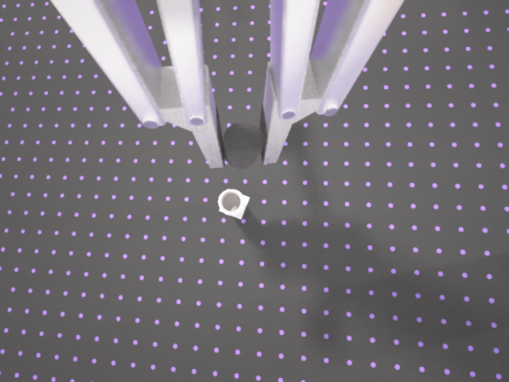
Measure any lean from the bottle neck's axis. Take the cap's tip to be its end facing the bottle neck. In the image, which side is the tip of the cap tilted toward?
Left
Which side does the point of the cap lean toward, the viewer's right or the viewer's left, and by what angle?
The viewer's left, 4°
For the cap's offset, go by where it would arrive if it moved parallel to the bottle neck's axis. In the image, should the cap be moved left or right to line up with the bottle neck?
Left
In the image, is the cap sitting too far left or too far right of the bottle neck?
Right
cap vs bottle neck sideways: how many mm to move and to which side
6.6 mm, left
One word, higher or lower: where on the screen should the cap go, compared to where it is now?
lower
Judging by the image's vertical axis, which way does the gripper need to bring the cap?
Down
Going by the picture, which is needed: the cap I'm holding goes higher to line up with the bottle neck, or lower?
lower
